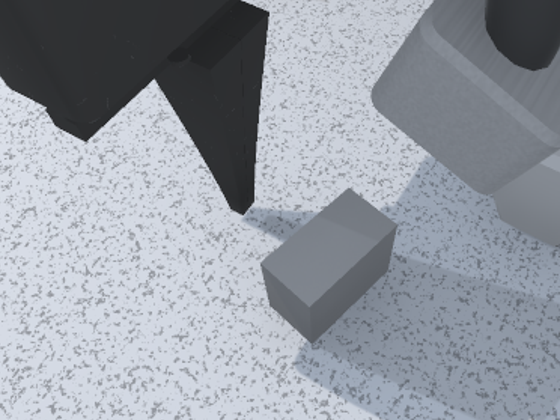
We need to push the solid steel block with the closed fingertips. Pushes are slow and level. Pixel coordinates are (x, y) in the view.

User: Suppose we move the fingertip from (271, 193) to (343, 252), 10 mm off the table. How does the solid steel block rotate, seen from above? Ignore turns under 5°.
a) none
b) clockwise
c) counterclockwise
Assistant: b
